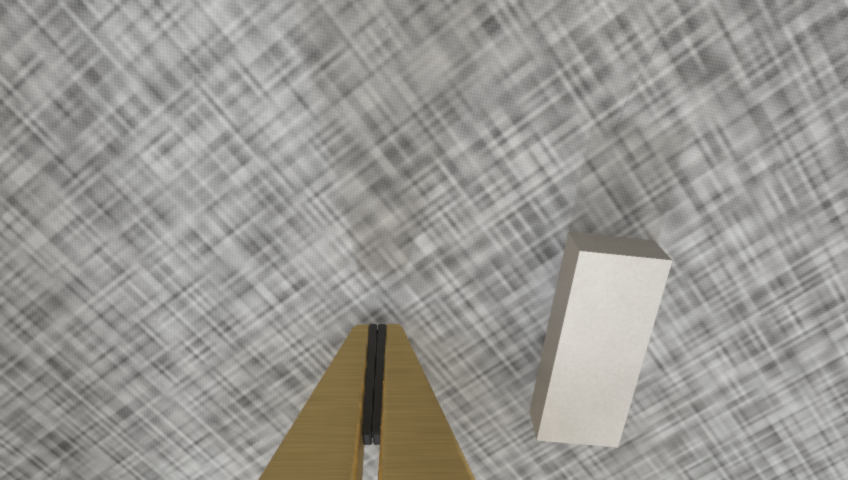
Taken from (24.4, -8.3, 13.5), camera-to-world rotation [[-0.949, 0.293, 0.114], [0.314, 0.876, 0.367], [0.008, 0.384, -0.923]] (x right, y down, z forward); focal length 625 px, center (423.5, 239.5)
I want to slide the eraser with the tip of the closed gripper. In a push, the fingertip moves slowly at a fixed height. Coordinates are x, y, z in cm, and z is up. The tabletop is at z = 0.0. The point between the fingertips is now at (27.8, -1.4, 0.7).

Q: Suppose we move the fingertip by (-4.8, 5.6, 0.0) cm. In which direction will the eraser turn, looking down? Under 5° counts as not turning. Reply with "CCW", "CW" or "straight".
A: CCW

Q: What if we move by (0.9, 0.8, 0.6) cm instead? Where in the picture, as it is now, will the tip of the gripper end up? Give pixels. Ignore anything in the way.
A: (353, 380)
